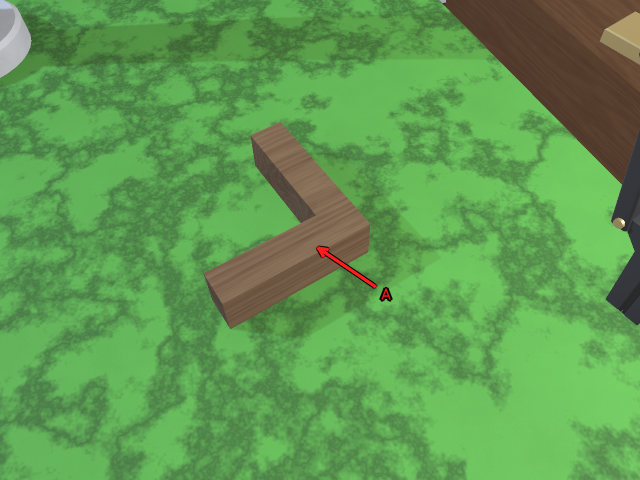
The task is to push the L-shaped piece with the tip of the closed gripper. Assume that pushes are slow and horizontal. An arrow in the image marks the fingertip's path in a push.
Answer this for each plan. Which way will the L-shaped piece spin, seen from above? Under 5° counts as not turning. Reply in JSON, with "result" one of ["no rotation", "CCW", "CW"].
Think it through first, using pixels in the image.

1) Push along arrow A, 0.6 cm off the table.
Center of mass: [294, 223]
Path: [374, 286] to [318, 248]
Looking along the push, its line passes 0.1 cm left of the center of mass.
That leaves almost no lever to turn it.
Answer: {"result": "no rotation"}
